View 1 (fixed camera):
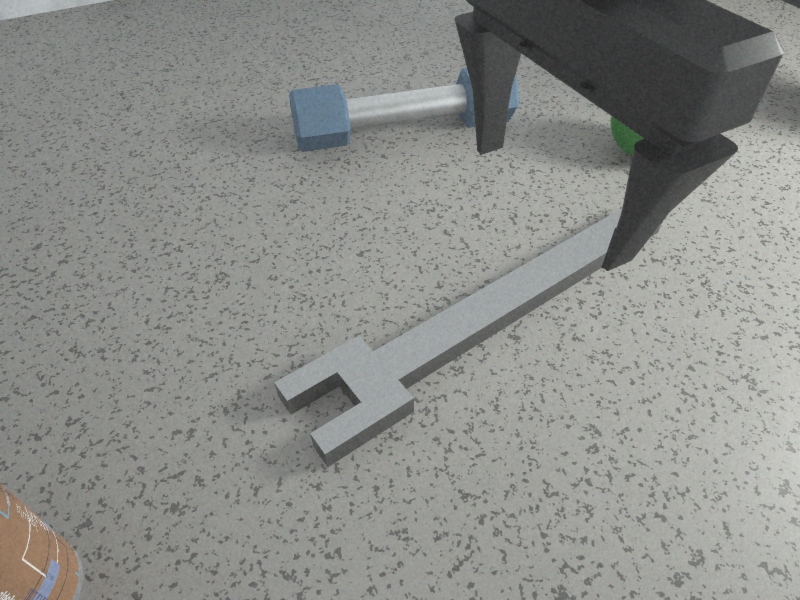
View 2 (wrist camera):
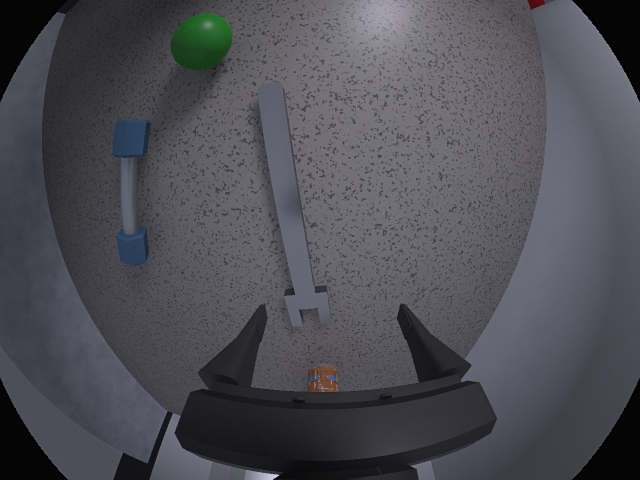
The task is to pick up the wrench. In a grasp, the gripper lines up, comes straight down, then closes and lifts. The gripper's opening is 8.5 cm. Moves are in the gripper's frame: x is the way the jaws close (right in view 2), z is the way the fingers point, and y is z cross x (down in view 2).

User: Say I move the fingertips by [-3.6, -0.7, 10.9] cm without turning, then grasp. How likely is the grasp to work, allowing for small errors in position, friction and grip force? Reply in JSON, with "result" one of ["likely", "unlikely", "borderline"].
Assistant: {"result": "borderline"}
